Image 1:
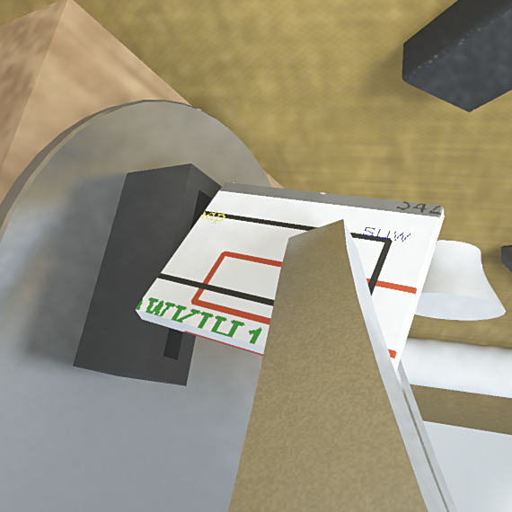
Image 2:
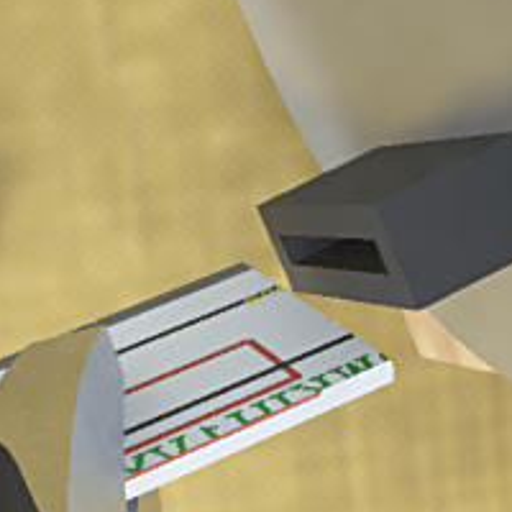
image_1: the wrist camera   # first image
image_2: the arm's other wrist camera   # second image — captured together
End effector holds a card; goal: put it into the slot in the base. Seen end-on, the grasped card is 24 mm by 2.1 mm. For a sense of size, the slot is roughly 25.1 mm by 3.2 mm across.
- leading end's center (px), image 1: (186, 244)
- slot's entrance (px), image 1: (188, 270)
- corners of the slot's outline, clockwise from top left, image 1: (199, 189), (210, 197), (177, 360), (163, 356)
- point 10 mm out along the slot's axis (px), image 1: (245, 270)
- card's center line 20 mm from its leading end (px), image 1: (317, 269)
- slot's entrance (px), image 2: (328, 253)
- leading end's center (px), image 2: (314, 316)
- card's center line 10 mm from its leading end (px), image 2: (219, 356)
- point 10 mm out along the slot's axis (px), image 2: (229, 302)
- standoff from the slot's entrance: 2.8 mm
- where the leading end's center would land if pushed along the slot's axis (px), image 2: (341, 303)
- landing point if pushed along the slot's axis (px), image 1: (170, 244)

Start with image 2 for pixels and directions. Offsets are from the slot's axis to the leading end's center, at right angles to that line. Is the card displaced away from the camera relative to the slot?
Yes

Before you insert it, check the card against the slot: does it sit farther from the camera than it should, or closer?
Farther

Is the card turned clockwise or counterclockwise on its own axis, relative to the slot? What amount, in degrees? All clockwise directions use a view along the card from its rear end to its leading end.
23° clockwise

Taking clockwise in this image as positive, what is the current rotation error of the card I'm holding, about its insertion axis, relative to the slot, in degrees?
+23°

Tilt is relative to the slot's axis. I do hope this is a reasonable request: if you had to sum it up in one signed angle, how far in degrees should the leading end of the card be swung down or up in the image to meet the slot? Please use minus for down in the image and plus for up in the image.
+4°

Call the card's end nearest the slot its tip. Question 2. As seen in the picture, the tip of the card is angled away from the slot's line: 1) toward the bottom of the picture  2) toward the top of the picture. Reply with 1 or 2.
1

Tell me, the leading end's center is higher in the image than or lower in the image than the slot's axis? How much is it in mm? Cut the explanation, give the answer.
4.5 mm lower

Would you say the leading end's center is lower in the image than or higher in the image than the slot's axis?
lower

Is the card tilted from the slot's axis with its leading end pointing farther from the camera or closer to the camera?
farther

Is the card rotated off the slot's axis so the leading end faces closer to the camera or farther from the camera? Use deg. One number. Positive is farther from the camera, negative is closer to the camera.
10

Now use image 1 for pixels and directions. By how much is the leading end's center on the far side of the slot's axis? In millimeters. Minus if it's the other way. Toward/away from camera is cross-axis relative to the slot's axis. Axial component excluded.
-4.0

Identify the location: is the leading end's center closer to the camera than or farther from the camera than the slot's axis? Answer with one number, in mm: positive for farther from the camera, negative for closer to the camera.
-4.0
